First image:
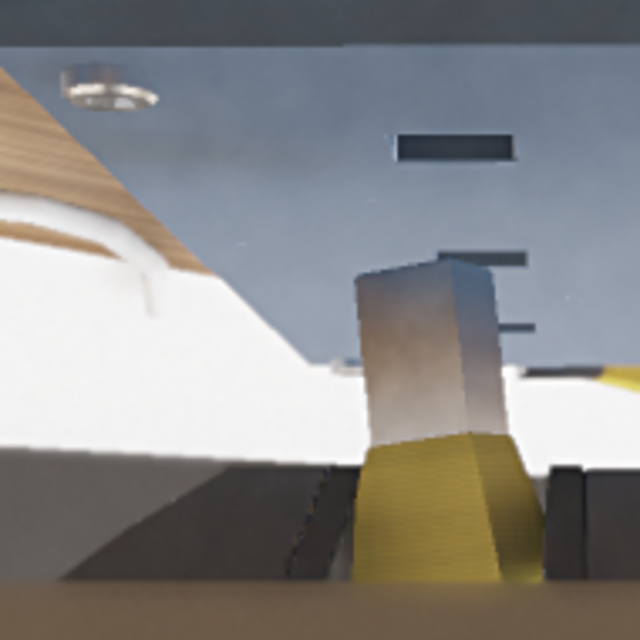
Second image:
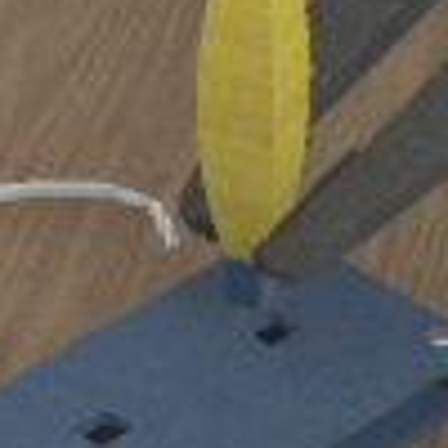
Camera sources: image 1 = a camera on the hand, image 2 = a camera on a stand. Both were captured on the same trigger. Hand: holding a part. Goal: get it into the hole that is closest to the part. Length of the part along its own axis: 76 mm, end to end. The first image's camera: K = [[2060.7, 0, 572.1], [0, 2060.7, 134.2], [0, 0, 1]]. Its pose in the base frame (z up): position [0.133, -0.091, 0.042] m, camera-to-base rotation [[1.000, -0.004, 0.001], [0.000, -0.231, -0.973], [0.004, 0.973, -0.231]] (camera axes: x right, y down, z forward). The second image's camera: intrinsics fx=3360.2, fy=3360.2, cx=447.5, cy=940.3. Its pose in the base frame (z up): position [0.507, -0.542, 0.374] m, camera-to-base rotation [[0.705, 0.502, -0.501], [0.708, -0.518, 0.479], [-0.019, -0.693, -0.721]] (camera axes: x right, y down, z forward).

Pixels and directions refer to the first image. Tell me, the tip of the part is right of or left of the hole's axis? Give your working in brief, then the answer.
Tip at (424, 271), hole at (452, 149)
Gap along the axis ≈ 7.3 mm
Pushed straight in, it lands at (425, 158)
Its miss has a component of 26.9 px left
Scale that way ≈ 15.83 px/mm
Offset = 26.9 / 15.83 = 1.7 mm
=> left
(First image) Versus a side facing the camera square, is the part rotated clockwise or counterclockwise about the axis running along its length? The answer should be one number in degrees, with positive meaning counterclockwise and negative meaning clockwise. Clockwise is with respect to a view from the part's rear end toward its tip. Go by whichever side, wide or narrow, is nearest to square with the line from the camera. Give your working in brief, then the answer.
Across its tip, its midline runs from (377, 279) to (471, 262)
Square to the camera, that would run from (371, 277) to (476, 266)
So it's rolled about 24° counterclockwise
=> +24
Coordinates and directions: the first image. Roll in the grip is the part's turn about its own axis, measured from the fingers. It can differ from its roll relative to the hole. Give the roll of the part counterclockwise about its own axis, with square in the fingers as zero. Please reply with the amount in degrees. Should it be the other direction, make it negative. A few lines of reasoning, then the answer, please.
Across its tip, its midline runs from (377, 279) to (471, 262)
Square in the fingers, that would run from (371, 277) to (476, 265)
So it's rolled about 21° counterclockwise
=> +21
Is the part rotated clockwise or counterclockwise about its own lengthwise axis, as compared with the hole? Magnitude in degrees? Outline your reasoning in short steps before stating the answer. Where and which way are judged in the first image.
Across its tip, its midline runs from (377, 279) to (471, 262)
Matched to the hole, that would run from (371, 277) to (476, 265)
So it's rolled about 21° counterclockwise
=> 21° counterclockwise
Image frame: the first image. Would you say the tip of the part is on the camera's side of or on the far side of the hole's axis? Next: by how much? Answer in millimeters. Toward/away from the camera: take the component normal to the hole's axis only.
2.8 mm to the far side
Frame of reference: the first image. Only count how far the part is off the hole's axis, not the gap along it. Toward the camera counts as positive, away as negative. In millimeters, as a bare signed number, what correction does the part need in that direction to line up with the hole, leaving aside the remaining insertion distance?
2.8
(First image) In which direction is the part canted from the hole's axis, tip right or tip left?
left
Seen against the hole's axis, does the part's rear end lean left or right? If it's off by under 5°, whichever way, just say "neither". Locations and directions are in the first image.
right
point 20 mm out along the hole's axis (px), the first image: (449, 471)
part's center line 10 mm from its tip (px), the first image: (440, 430)
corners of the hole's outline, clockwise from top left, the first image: (387, 135), (511, 134), (514, 161), (397, 162)
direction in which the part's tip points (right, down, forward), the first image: [-0.11, -0.97, 0.22]
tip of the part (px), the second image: (251, 296)
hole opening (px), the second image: (272, 328)
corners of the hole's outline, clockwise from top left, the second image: (242, 328), (273, 311), (301, 328), (271, 346)
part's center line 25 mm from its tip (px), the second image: (252, 184)
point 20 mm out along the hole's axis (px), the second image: (265, 235)
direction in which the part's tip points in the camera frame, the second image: [-0.05, 0.63, 0.78]
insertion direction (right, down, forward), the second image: [0.02, 0.69, 0.72]
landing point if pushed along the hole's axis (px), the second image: (254, 330)
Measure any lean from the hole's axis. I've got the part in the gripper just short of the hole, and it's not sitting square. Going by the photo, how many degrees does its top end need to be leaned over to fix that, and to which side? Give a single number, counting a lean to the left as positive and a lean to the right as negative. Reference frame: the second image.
4°
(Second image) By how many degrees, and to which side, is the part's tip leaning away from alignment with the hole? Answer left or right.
4 degrees, left
